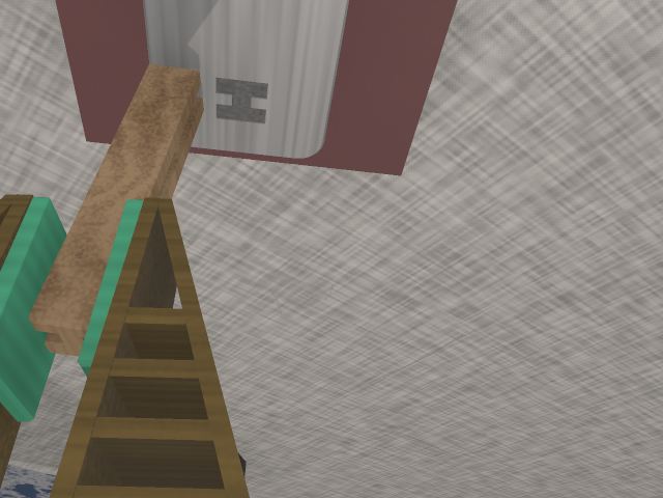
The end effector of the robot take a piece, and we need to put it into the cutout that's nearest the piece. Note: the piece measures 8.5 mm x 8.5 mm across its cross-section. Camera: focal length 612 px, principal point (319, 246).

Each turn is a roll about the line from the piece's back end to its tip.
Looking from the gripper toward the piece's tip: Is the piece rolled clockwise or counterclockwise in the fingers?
Clockwise
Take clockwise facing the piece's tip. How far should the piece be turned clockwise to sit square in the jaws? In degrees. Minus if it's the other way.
2.6
